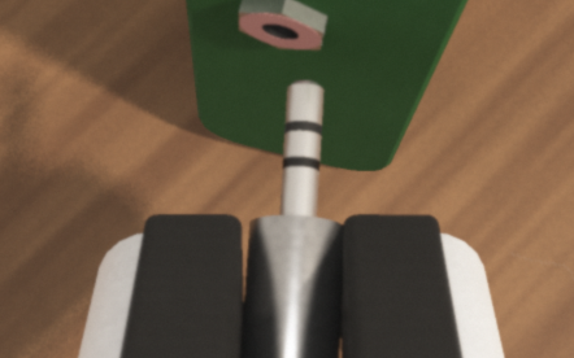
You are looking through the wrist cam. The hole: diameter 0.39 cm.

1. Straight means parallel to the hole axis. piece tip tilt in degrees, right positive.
-10

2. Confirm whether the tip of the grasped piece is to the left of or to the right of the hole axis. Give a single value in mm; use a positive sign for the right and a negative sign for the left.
3.7

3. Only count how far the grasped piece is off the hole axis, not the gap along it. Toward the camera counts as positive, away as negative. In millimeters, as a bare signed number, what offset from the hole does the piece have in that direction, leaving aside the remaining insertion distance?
3.3

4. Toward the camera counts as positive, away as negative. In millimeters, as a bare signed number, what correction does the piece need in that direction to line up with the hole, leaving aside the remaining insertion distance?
-3.3

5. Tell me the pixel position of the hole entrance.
[280, 31]

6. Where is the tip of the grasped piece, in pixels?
[305, 84]

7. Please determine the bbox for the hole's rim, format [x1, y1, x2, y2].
[261, 23, 299, 39]

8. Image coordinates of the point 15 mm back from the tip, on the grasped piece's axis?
[296, 236]

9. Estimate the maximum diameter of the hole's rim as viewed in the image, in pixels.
39

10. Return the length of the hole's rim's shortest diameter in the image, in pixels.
14

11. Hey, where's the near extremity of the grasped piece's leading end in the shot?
[307, 80]

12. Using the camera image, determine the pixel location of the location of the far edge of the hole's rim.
[278, 38]

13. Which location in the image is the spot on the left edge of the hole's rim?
[261, 26]

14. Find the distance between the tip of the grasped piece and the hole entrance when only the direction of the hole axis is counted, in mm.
5.8

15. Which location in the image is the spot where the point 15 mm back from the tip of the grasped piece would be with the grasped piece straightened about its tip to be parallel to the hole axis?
[269, 232]

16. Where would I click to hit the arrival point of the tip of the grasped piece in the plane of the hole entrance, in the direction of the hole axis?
[319, 29]

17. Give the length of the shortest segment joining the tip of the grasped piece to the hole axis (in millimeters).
4.9
